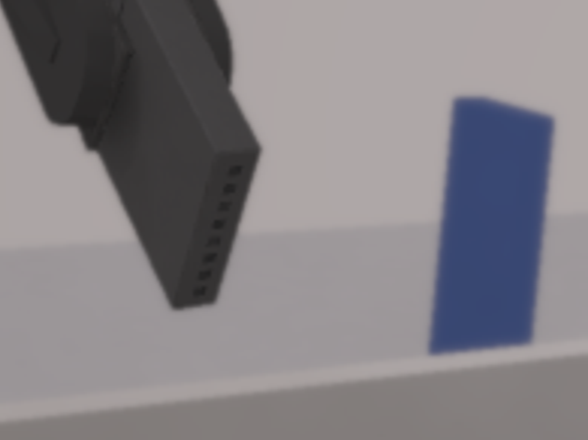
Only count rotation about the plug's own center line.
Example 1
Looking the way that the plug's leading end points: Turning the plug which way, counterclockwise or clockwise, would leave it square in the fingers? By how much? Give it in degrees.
counterclockwise, 8°
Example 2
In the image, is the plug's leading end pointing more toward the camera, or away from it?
toward
